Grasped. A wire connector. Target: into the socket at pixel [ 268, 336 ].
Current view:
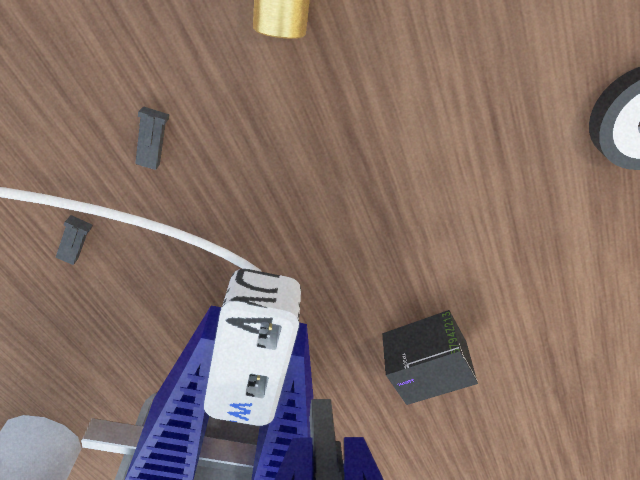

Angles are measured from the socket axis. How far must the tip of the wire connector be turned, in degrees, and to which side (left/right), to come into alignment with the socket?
5 degrees, right
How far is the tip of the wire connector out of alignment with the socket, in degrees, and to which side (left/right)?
5 degrees, left
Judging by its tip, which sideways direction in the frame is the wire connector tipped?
Left
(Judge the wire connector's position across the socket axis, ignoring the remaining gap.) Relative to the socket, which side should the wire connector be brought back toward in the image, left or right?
Left
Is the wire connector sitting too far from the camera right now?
Yes
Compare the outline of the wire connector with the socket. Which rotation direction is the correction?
Clockwise
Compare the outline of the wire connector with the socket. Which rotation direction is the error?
Counterclockwise
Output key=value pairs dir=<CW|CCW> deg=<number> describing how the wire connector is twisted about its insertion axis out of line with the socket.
dir=CCW deg=10
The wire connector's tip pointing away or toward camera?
toward
